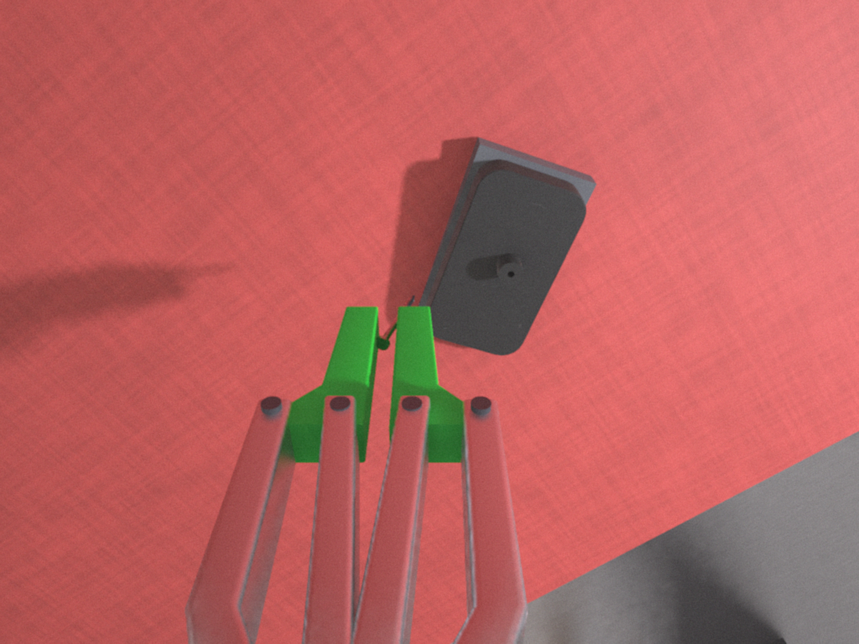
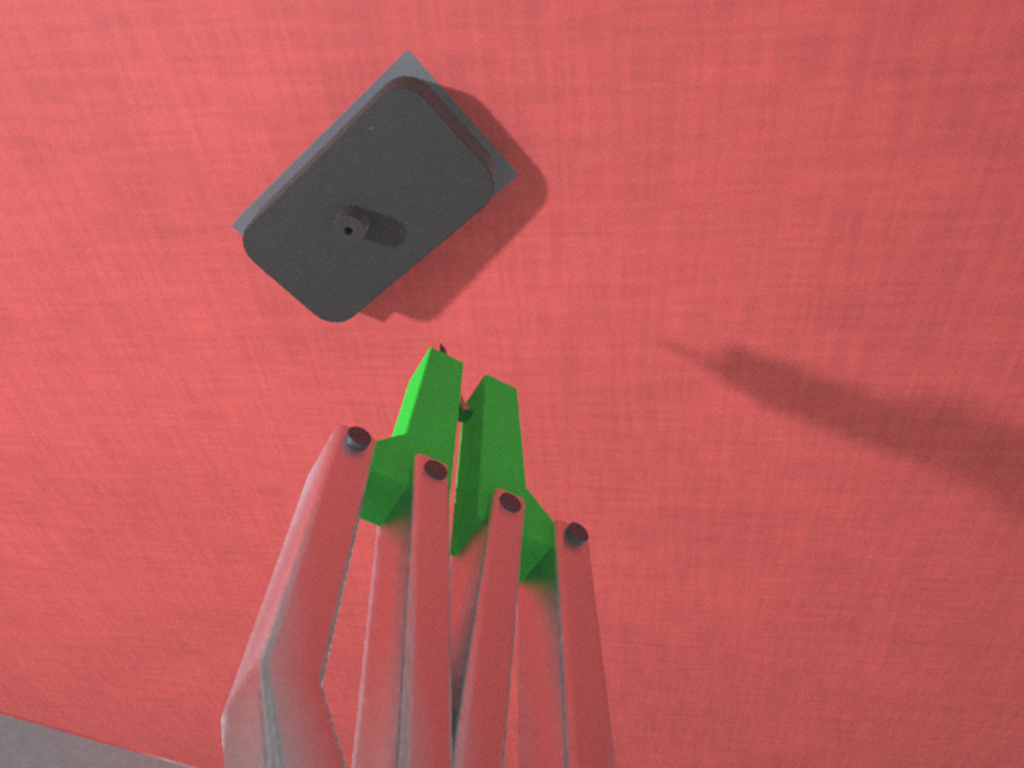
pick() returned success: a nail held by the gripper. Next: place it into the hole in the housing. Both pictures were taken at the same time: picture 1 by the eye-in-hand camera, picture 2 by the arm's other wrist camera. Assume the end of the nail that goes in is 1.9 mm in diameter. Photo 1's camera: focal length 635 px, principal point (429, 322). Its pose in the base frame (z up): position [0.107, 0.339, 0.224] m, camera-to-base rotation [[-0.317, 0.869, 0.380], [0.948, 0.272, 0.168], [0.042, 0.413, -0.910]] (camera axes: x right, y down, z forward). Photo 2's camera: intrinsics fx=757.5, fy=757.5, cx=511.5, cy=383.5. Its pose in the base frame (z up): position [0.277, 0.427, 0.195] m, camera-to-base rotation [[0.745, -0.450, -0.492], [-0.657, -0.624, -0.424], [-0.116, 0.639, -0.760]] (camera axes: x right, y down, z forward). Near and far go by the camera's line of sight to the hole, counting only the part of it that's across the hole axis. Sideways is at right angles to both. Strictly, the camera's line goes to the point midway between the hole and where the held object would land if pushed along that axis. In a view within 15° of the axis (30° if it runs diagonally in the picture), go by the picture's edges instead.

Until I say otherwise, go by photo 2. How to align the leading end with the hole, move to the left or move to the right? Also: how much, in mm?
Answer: 30.7 mm left
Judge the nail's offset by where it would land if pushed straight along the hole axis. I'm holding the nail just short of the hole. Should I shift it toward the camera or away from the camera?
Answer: I should shift it toward the camera.
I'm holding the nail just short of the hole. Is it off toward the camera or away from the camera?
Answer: It's off away from the camera.
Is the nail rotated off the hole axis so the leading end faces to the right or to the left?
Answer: left
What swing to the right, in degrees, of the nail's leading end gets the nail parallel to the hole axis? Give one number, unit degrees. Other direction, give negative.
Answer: 18
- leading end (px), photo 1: (414, 294)
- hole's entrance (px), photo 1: (511, 274)
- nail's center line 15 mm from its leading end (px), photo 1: (397, 320)
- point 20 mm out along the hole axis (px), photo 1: (518, 303)
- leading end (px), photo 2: (440, 343)
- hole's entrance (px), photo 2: (348, 231)
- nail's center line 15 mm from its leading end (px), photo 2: (453, 382)
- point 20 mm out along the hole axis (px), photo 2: (332, 265)
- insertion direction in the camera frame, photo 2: [0.02, -0.57, 0.82]
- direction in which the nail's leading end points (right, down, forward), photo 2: [-0.27, -0.65, 0.71]
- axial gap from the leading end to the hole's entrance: 22.7 mm
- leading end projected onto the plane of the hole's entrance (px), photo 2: (448, 300)
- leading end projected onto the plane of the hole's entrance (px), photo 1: (415, 261)
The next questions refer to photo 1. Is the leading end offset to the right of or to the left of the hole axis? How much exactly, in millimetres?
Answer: 31.2 mm left
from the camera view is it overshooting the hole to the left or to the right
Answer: to the left
